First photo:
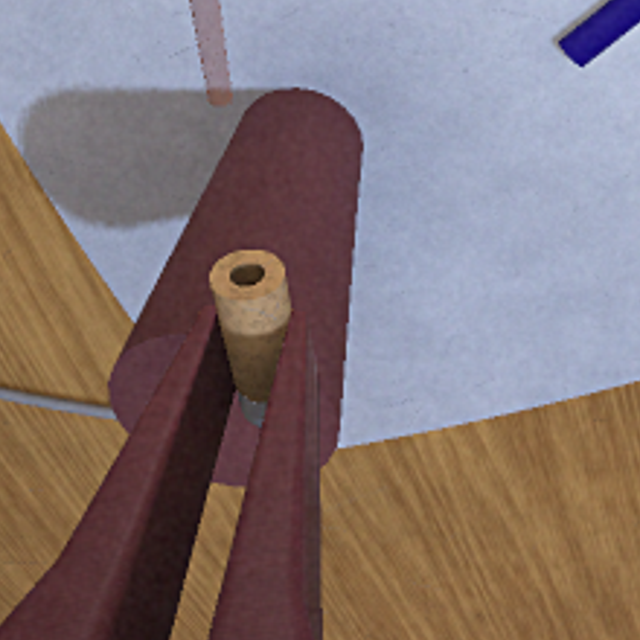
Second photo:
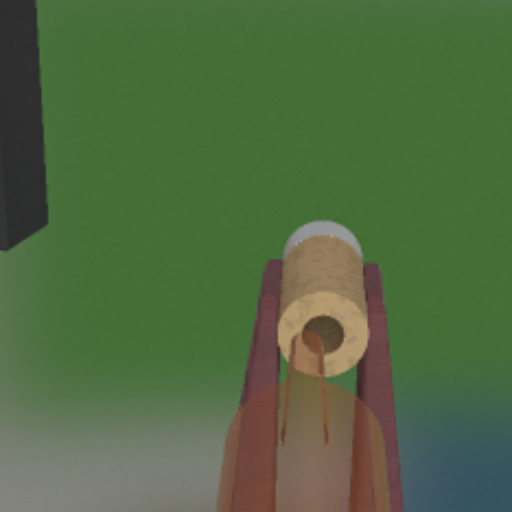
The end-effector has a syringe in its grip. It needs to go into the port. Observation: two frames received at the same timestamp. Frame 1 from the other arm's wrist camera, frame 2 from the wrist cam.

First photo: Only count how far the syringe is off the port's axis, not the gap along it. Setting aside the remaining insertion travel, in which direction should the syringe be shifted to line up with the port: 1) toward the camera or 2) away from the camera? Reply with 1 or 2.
1
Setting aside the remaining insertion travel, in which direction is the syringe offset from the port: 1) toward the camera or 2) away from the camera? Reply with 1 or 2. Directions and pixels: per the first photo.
2
